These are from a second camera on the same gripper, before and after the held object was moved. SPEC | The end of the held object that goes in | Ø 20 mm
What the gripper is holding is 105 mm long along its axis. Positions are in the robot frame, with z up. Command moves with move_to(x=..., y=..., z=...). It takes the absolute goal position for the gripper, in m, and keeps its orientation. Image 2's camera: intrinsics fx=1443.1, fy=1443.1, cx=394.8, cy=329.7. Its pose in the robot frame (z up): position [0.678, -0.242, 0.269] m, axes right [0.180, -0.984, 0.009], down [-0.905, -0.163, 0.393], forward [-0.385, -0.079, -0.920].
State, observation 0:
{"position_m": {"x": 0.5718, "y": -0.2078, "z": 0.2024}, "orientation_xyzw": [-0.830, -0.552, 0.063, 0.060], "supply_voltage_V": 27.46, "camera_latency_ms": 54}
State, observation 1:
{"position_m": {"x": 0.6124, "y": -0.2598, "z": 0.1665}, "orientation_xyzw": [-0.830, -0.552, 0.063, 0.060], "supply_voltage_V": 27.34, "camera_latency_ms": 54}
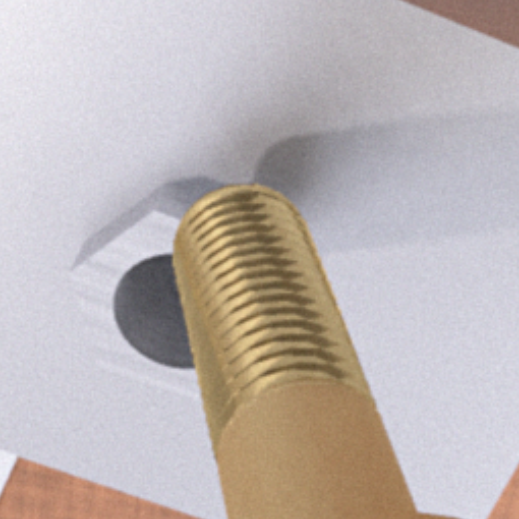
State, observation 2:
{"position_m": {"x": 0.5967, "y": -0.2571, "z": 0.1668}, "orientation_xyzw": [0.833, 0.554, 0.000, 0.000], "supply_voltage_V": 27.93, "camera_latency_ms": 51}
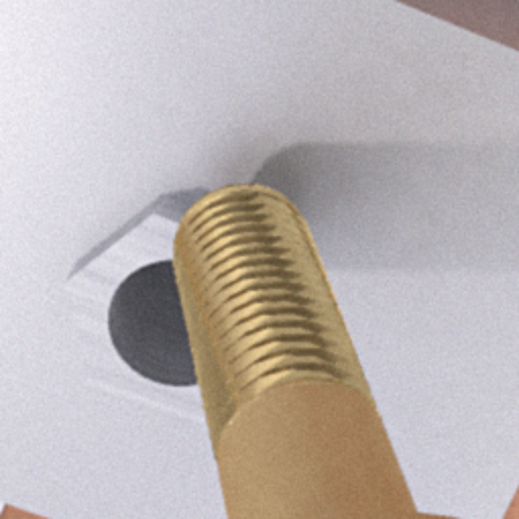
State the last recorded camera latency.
51 ms
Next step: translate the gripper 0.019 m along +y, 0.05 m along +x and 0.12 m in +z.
move_to(x=0.6467, y=-0.2381, z=0.2868)
